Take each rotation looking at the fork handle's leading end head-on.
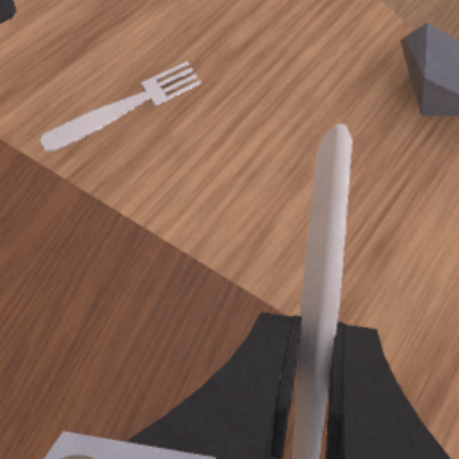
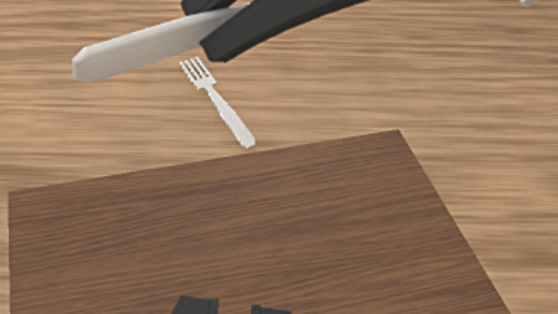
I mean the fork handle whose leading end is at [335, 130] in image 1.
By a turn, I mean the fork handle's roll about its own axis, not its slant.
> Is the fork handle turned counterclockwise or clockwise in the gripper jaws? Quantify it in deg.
23.8 degrees counterclockwise
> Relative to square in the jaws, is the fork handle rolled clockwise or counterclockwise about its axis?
Counterclockwise
